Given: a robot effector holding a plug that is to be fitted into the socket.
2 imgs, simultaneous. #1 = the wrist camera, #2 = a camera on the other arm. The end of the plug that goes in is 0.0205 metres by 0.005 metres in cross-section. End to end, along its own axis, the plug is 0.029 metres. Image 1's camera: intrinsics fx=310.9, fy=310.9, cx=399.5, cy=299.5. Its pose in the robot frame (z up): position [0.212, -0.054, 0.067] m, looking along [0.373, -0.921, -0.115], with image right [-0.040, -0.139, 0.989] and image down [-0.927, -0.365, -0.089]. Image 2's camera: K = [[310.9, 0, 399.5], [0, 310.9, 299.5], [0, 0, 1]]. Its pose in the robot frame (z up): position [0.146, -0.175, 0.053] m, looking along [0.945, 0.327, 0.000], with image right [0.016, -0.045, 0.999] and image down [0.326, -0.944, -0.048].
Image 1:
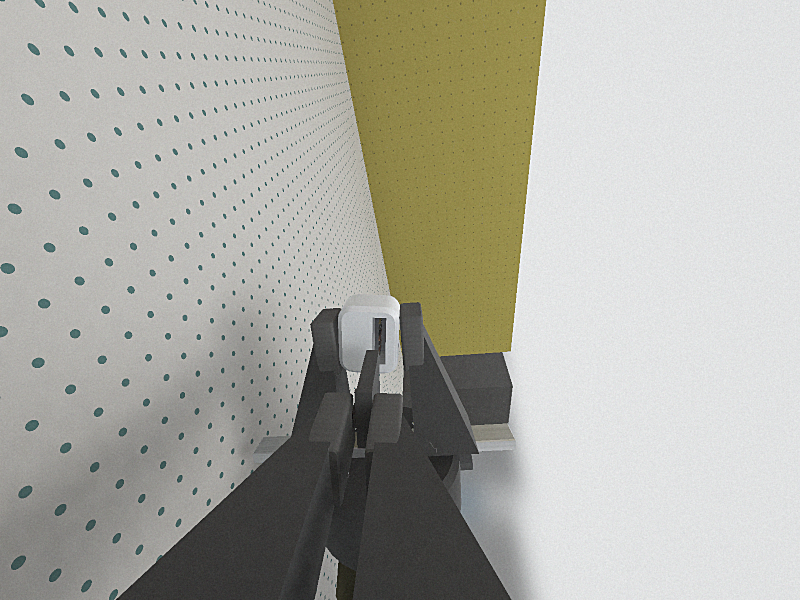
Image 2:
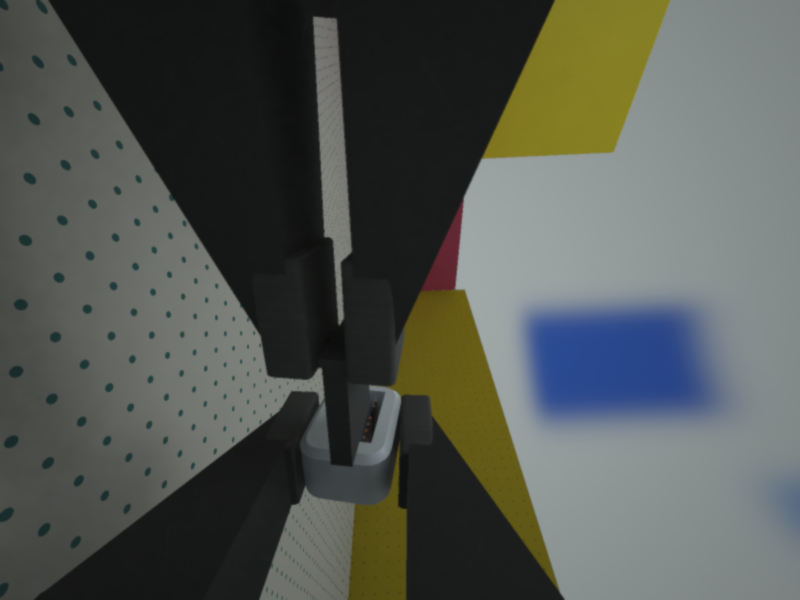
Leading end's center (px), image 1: [373, 371]
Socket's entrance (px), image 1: [378, 341]
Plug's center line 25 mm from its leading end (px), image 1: [365, 413]
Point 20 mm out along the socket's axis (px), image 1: [374, 368]
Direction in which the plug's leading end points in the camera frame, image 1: [0.02, -0.33, 0.94]
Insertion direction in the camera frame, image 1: [0.02, -0.33, 0.94]
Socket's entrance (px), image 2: [370, 413]
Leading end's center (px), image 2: [352, 432]
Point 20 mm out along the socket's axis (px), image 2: [368, 355]
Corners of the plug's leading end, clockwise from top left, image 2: [352, 404], [370, 405], [352, 468], [330, 465]
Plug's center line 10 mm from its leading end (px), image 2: [351, 400]
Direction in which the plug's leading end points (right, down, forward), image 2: [-0.01, 0.93, 0.38]
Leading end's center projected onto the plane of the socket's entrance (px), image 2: [353, 444]
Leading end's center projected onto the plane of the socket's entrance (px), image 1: [374, 366]
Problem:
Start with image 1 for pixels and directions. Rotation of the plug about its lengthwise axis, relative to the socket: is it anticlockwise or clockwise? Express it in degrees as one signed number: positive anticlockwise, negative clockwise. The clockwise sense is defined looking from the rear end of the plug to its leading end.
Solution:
+2
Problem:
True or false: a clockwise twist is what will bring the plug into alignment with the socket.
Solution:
True
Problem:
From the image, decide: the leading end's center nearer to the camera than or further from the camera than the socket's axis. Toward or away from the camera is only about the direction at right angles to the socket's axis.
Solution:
Further
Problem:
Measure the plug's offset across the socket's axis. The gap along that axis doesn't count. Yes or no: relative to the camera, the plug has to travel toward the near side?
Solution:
Yes
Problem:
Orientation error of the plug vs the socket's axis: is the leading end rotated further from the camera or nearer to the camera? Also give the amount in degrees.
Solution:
0 deg
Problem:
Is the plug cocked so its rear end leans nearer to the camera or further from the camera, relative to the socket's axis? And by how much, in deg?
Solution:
0 deg
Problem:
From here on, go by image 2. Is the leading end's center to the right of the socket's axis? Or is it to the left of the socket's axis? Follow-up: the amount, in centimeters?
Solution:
Left, 0.49 cm
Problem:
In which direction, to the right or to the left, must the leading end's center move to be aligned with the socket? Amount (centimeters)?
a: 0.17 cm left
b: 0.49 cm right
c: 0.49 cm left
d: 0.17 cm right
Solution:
b
